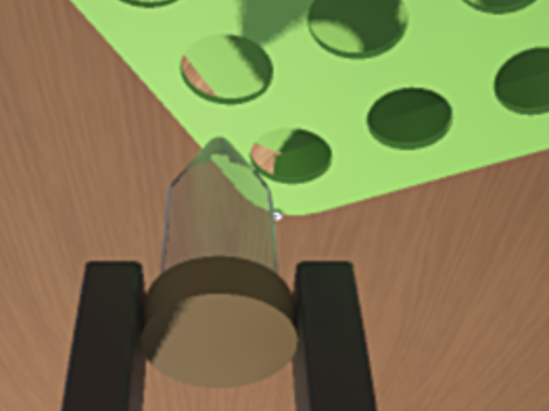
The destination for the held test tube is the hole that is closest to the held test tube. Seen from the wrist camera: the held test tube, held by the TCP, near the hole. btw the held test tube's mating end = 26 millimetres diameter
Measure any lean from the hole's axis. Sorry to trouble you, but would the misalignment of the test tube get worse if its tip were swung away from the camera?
Yes
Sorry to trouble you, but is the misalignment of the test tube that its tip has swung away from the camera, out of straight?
Yes
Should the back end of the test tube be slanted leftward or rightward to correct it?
It should be slanted leftward.
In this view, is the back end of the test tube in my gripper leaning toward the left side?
No
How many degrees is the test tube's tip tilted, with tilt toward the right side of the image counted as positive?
-4°
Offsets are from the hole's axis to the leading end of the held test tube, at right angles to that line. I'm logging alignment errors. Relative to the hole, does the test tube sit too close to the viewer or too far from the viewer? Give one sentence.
It sits too far from the viewer.
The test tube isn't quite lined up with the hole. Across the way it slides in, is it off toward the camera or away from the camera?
away
